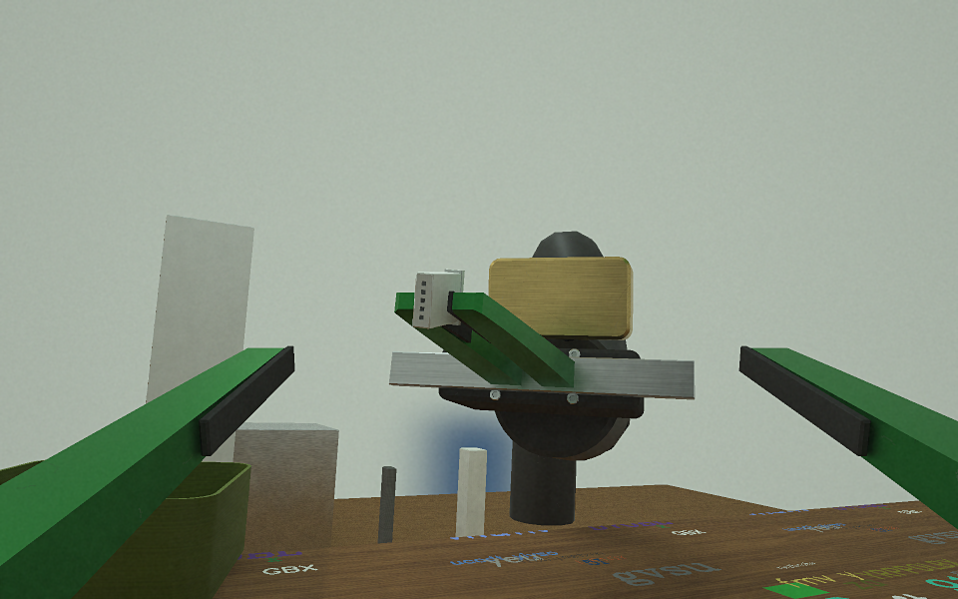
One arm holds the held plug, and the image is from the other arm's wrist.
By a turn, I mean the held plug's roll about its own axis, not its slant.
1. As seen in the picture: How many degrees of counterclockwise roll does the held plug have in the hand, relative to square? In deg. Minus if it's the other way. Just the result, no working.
-5
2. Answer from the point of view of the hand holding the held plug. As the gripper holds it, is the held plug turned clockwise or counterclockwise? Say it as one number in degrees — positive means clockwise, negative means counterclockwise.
-5
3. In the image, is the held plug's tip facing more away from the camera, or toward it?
toward
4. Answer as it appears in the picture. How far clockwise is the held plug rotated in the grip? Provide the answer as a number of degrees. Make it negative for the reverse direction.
5
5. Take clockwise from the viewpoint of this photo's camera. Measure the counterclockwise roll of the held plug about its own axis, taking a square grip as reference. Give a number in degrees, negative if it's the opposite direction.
-5
